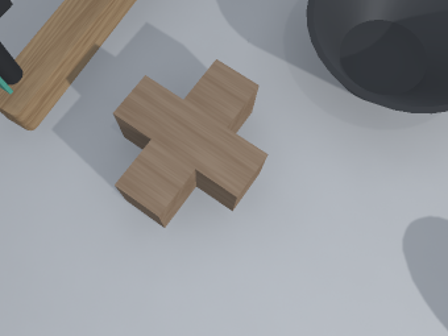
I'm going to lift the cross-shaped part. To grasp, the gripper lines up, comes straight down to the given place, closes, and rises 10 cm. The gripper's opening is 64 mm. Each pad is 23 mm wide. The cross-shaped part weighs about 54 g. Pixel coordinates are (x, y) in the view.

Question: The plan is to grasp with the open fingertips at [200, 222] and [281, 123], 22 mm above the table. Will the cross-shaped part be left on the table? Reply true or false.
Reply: false
